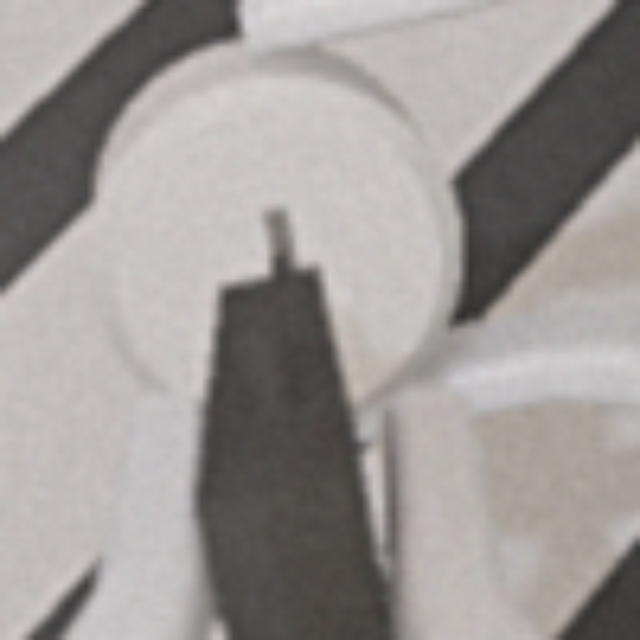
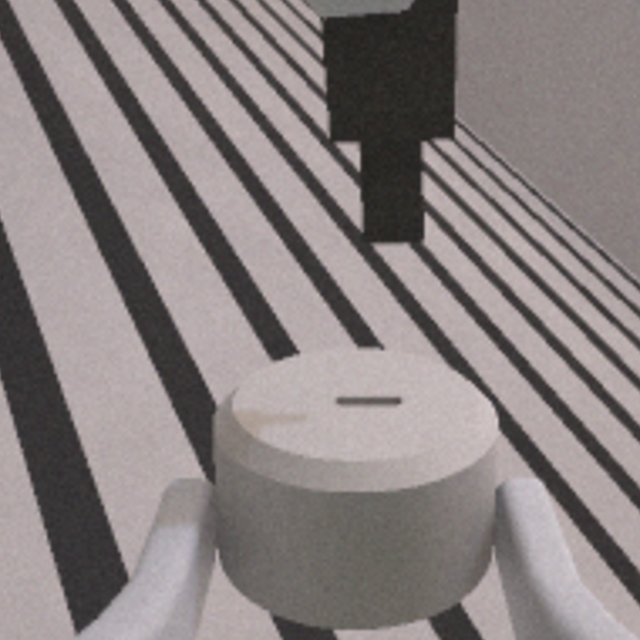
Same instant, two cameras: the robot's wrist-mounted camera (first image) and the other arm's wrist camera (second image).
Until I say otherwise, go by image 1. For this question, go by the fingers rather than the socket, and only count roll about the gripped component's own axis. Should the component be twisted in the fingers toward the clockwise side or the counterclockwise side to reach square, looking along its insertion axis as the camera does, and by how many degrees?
the clockwise side, 12 degrees
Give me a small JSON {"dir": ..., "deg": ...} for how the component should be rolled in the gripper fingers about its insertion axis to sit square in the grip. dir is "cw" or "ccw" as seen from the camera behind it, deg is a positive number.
{"dir": "cw", "deg": 12}
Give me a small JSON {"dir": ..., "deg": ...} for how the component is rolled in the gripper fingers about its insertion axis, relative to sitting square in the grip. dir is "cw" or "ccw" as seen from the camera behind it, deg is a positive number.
{"dir": "ccw", "deg": 12}
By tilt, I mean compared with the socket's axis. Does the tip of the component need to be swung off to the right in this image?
No.
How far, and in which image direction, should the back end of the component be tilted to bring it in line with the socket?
3° to the right
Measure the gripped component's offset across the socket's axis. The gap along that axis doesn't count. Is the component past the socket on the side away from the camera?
No
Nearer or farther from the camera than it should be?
nearer
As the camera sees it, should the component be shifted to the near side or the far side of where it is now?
the far side
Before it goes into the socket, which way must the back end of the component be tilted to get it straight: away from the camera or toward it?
The back end must be tilted 2° toward the camera.
